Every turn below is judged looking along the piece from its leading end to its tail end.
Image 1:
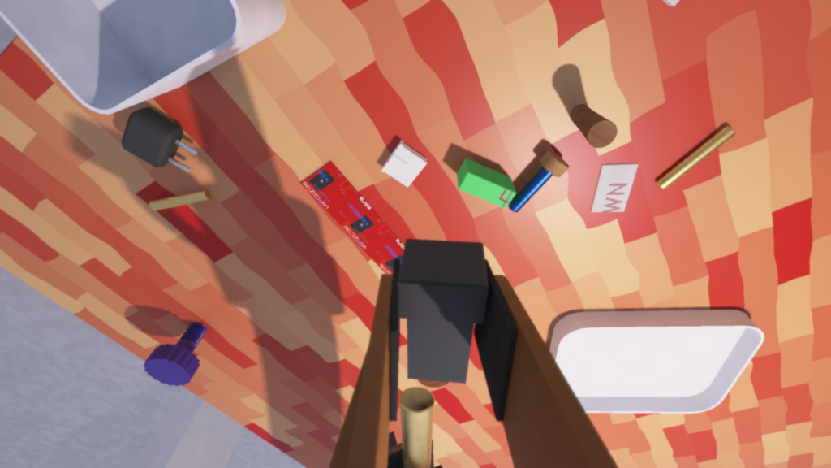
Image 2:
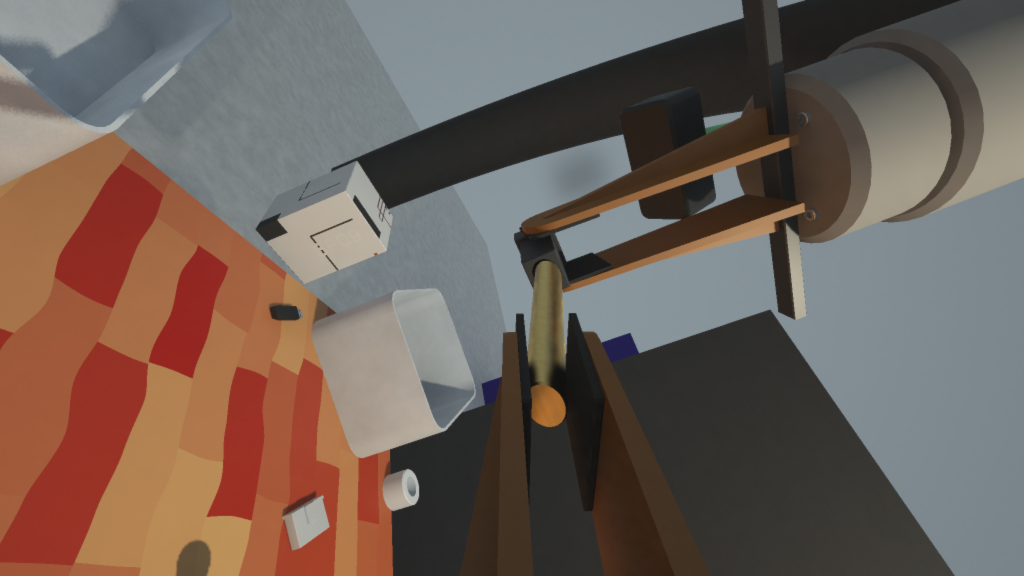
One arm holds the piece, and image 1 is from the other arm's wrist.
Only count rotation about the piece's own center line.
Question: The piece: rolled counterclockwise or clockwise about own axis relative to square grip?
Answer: Clockwise

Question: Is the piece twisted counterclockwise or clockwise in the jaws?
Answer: Clockwise

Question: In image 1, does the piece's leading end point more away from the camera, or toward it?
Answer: Toward
